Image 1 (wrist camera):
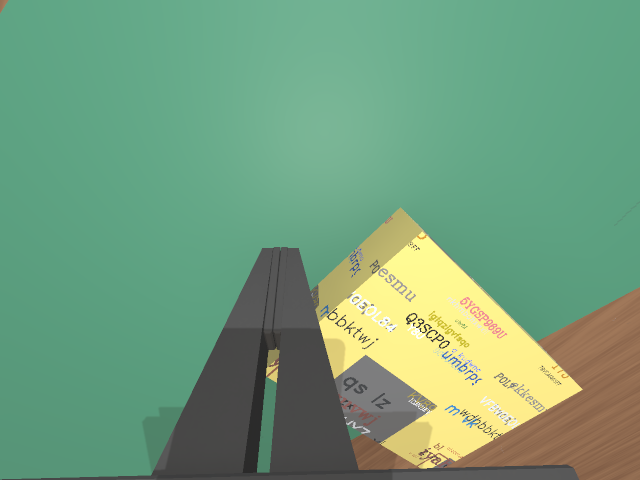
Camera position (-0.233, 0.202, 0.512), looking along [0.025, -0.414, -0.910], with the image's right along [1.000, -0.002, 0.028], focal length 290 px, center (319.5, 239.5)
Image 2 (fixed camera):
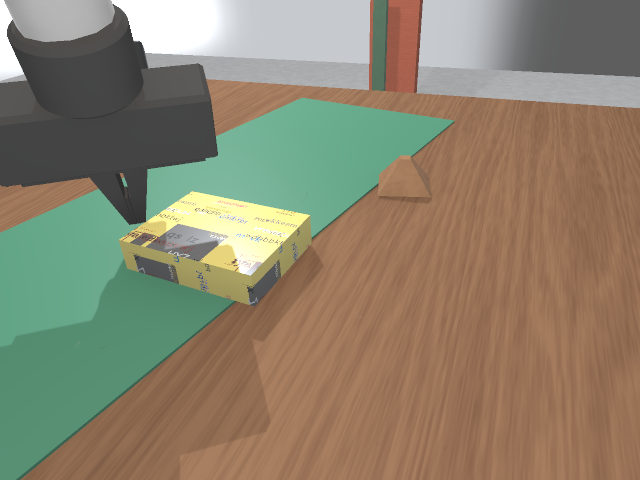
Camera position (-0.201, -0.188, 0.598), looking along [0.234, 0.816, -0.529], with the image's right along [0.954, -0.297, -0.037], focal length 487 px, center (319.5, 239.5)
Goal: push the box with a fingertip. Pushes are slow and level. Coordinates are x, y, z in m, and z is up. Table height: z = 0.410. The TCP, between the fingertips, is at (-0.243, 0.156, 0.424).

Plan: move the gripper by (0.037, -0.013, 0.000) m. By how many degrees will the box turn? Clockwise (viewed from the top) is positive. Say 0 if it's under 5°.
12

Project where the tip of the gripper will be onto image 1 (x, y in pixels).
(387, 288)

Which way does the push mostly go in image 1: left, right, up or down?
right
